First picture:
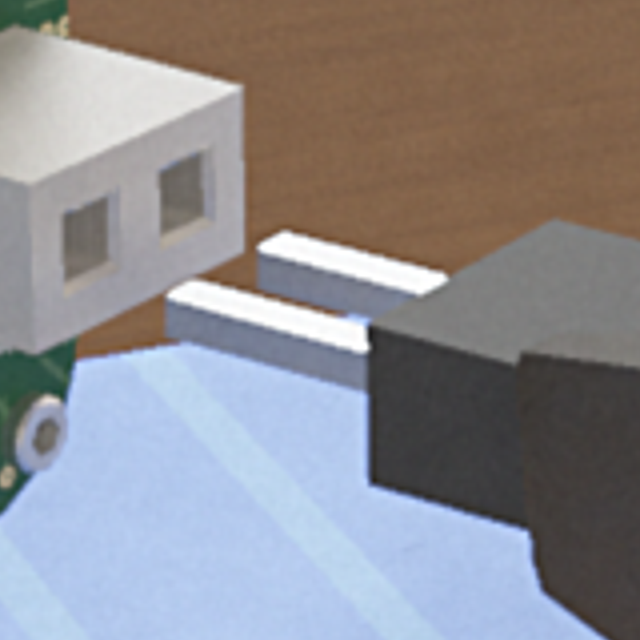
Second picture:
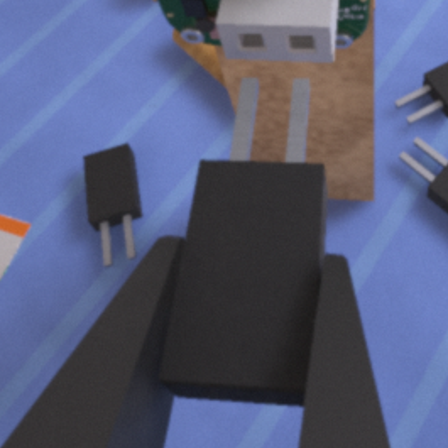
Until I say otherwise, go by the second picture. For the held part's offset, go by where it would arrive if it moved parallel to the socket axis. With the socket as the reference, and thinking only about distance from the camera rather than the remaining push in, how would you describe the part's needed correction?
Closer to the camera
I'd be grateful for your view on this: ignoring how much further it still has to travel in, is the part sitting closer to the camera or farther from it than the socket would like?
farther
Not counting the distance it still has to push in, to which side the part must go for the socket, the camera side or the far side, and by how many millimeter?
To the camera side, 2 mm.
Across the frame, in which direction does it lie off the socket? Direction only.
right
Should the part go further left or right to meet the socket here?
left
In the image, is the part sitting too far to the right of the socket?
Yes
